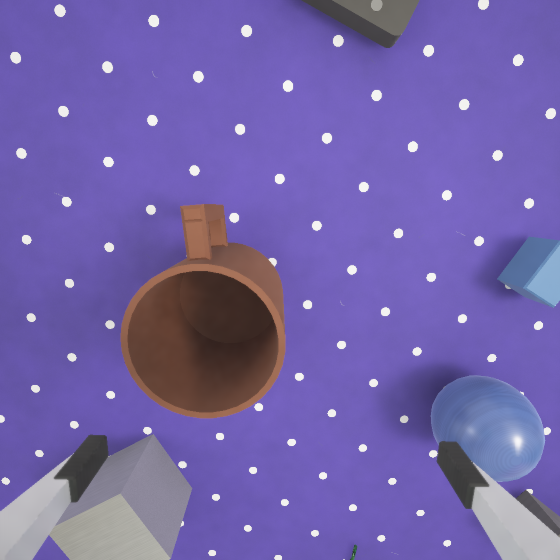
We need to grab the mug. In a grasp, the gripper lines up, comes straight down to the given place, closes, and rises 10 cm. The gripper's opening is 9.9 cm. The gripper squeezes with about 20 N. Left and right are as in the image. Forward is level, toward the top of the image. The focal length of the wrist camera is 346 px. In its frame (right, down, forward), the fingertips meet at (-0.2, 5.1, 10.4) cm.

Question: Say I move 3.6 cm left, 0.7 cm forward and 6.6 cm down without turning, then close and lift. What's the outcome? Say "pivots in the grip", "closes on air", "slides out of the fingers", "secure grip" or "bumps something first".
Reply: closes on air

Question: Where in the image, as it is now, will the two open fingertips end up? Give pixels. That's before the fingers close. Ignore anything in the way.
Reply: (96, 340) and (302, 344)

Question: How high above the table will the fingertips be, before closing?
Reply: 10.4 cm
